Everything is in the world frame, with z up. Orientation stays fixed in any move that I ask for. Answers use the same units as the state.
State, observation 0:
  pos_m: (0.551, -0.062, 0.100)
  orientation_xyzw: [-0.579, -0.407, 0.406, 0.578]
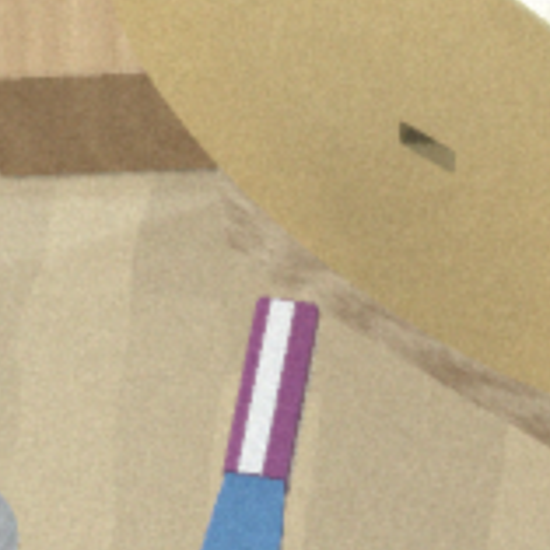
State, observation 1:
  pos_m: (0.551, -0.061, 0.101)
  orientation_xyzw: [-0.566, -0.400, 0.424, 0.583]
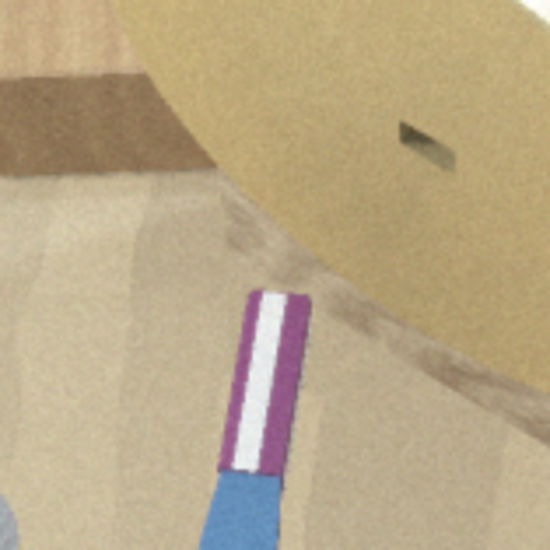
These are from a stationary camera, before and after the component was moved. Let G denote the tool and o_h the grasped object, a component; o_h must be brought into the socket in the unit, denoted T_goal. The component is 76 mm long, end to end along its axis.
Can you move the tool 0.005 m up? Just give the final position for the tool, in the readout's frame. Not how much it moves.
(0.551, -0.061, 0.106)
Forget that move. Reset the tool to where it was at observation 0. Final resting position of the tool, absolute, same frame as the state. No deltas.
(0.551, -0.062, 0.100)
